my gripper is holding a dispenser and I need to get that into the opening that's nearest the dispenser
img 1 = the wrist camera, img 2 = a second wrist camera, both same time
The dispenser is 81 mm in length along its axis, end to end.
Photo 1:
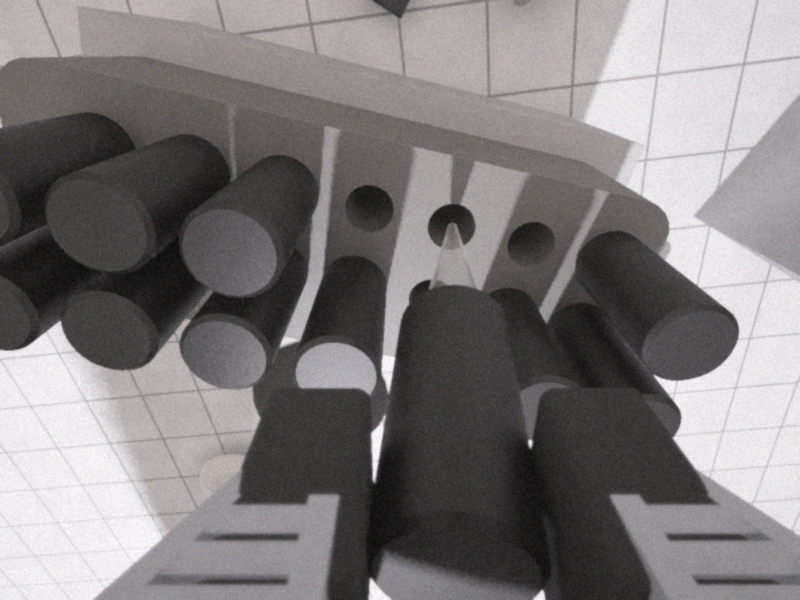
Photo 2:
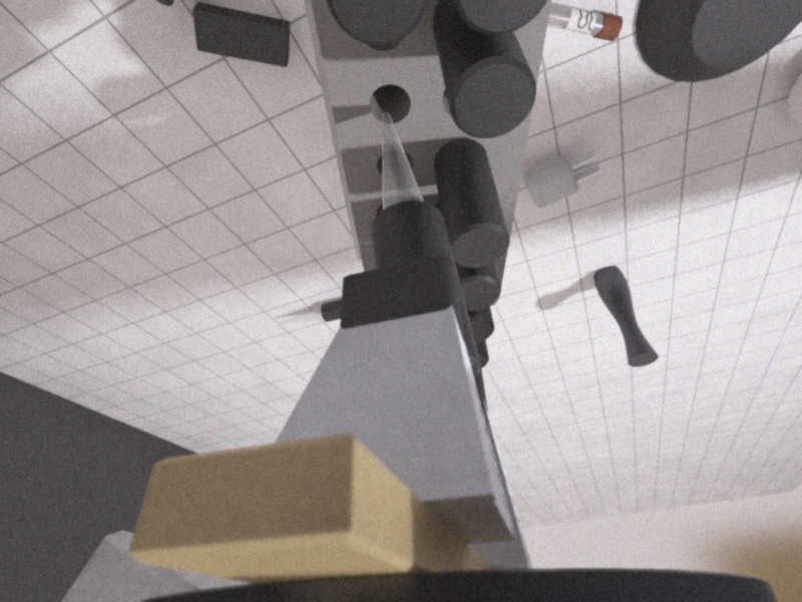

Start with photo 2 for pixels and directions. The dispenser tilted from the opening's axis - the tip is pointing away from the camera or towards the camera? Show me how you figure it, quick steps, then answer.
Tip at (385, 115)
50 mm back along its center line: (412, 252)
If it were straight, that would be at (392, 242)
The difference has a component of 11.7 px away from the camera
At about 3.17 px/mm, that's 11.7 / 3.17 = 3.7 mm
Its tail end leans asin(3.7 / 50) = 4° that way, so its tip points towards the camera
So: Towards
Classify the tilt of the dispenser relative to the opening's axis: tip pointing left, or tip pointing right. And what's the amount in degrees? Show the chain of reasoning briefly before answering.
Tip at (385, 115)
50 mm back along its center line: (412, 252)
If it were straight, that would be at (392, 242)
The difference has a component of 18.9 px right
At about 4.54 px/mm, that's 18.9 / 4.54 = 4.2 mm
Its tail end leans asin(4.2 / 50) = 5° that way, so its tip points left
So: Left, 5°
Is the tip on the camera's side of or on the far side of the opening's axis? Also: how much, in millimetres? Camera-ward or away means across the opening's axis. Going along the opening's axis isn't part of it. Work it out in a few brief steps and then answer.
Photo 2: tip at (385, 115), opening at (390, 104)
Photo 1: tip at (452, 227), opening at (451, 227)
Let g be the gap along the axis, d the offset away from photo 2's camera, and s the offset to the right in photo 2
s ≈ -1.4 mm
In photo 2 it looks 2.7 mm out along the axis: 0.49 g + 0.87 d + 0.01 s = 2.7
In photo 1 it looks 0.0 mm out along the axis: 0.35 g - 0.51 d + 0.79 s = 0.0
Solving: g = 4.2 mm, d = 0.7 mm
So: Far side, 0.7 mm
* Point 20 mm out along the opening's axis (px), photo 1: (461, 259)
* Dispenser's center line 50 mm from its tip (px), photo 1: (453, 360)
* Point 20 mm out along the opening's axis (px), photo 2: (392, 146)
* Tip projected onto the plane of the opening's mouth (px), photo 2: (385, 107)
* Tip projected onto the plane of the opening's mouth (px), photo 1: (450, 221)
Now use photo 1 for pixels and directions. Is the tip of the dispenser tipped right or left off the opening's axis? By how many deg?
Right, 6°
